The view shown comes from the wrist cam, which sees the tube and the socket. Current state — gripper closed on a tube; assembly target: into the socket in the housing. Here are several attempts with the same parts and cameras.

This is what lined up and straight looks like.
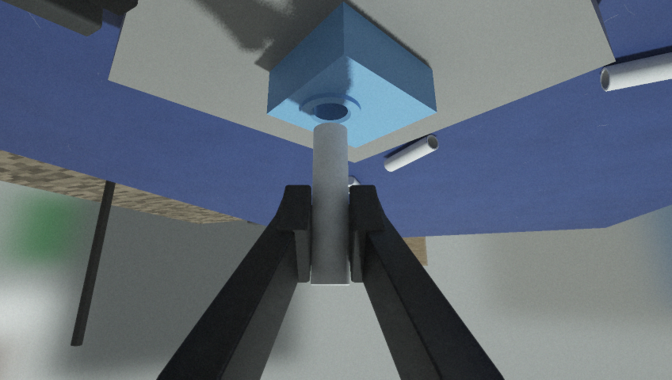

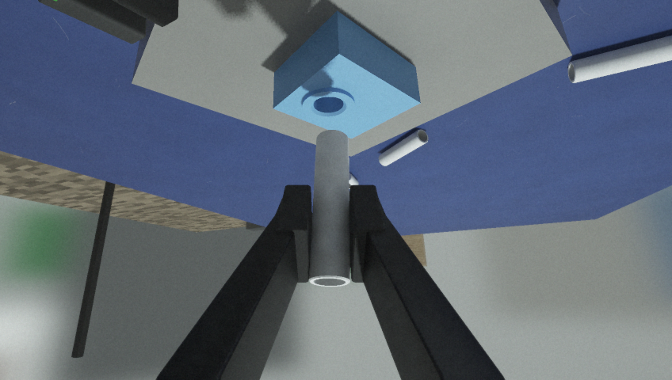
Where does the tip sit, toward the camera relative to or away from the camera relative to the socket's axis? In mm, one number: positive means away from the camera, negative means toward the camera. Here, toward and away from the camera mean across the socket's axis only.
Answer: -9.6

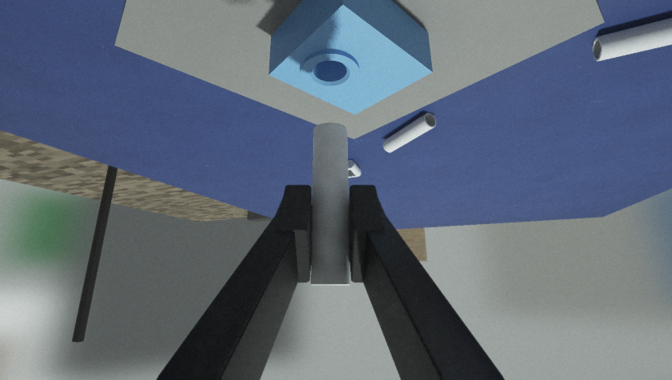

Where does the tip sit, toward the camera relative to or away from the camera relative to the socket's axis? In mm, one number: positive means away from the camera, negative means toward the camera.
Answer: 0.3

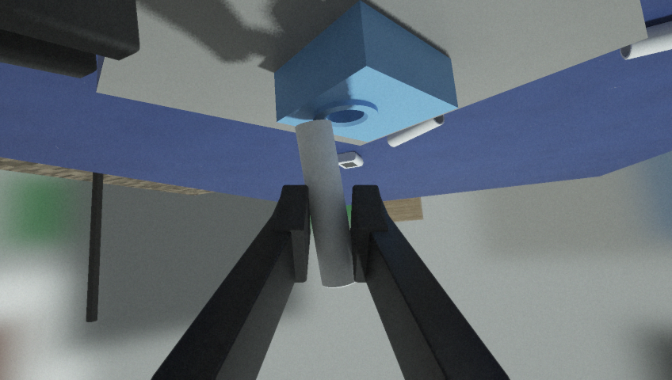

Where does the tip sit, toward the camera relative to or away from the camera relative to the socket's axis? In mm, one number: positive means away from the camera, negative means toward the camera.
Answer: -3.2

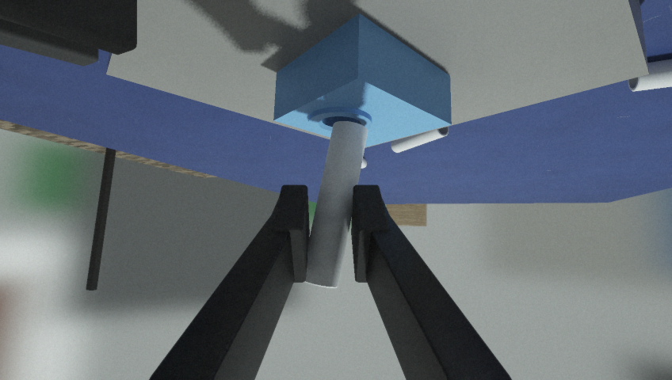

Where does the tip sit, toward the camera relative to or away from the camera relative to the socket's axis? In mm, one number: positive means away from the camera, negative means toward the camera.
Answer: -0.9

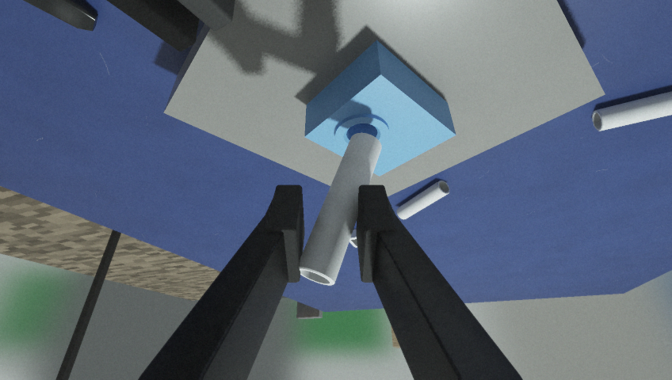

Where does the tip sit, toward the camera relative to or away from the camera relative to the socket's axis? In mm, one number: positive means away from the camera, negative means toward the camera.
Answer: -8.1

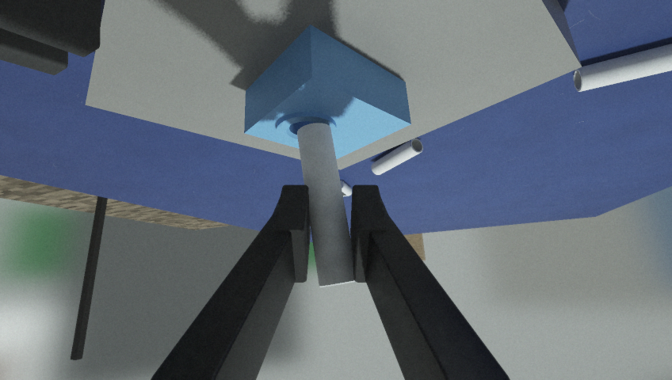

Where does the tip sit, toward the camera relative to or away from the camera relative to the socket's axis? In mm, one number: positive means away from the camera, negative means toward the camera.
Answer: -4.8

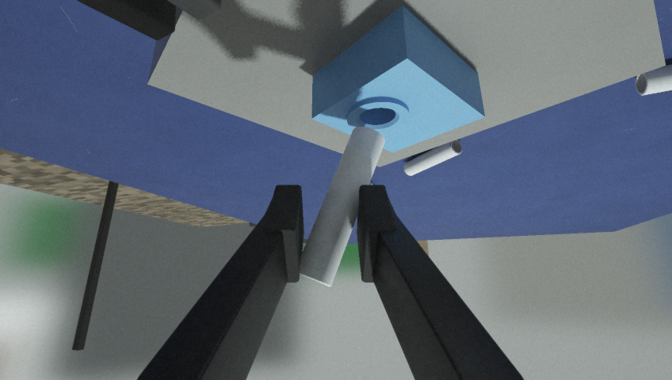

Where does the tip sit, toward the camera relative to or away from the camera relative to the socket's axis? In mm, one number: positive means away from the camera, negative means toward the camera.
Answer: 1.5
